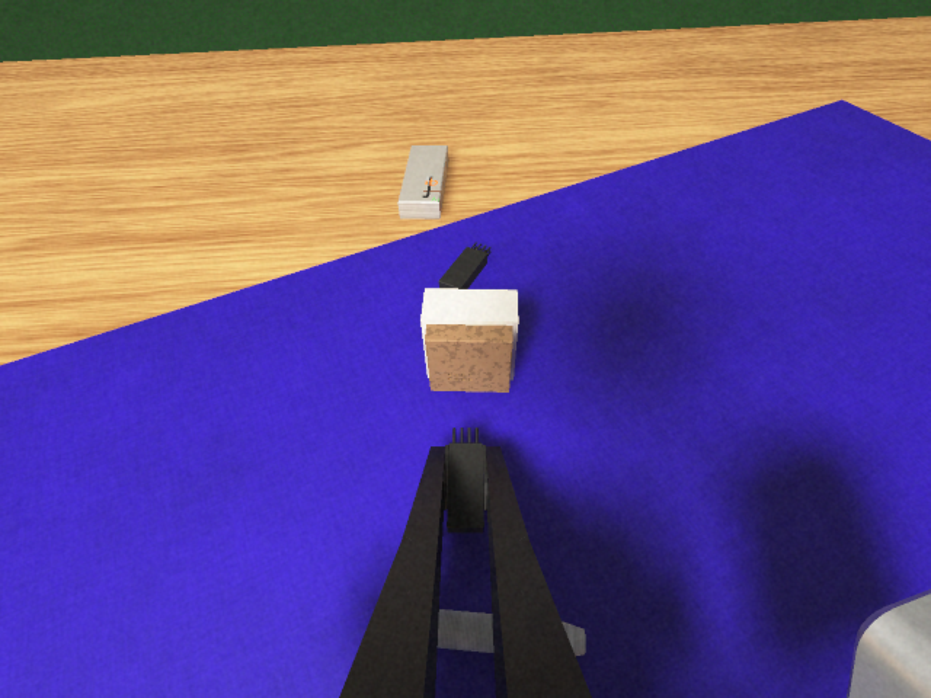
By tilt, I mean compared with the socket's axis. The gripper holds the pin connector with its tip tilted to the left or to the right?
The tip is tilted to the left.
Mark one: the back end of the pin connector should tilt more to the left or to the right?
left
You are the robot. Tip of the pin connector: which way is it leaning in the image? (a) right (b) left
b
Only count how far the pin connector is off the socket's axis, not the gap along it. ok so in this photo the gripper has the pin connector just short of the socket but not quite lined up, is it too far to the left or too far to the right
too far to the right
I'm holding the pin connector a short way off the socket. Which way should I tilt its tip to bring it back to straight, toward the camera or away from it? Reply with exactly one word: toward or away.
away
